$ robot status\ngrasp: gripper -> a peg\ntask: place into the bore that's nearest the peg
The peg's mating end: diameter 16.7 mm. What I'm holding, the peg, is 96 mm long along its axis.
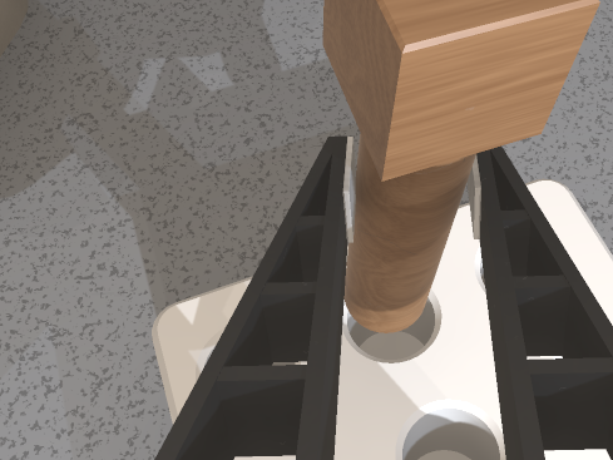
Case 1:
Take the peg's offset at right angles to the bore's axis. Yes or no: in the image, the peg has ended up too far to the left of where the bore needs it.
Yes
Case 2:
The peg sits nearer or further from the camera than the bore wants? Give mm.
Nearer, 0.7 mm.
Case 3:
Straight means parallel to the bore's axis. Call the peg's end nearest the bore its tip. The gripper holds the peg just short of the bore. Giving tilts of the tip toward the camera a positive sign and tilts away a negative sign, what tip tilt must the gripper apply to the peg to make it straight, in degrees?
+7°
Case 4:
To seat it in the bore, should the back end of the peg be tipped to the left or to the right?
left
